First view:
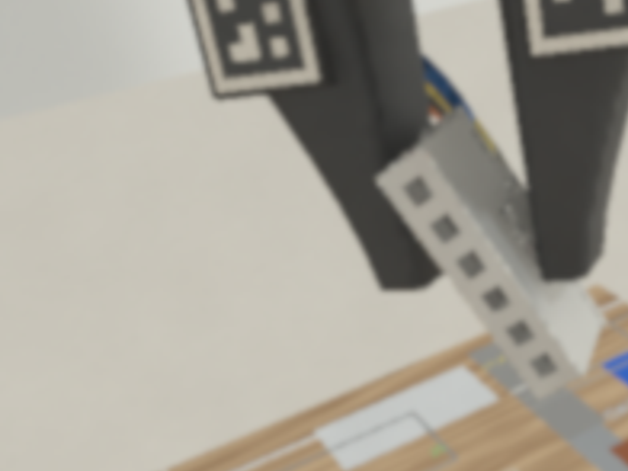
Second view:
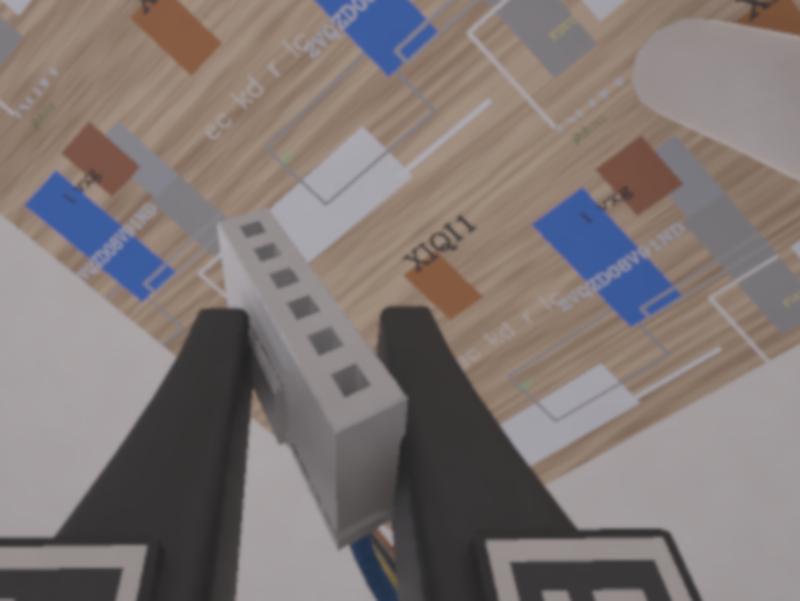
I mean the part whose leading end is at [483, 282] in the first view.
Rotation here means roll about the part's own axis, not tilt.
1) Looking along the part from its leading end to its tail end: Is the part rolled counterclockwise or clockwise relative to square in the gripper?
counterclockwise

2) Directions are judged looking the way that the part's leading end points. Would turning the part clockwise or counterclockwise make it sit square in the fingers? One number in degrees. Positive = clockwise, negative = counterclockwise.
-26

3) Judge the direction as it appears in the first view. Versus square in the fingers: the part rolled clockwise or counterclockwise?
counterclockwise

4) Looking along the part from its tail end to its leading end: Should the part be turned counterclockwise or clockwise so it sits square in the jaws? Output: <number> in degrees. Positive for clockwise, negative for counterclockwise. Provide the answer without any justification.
-26
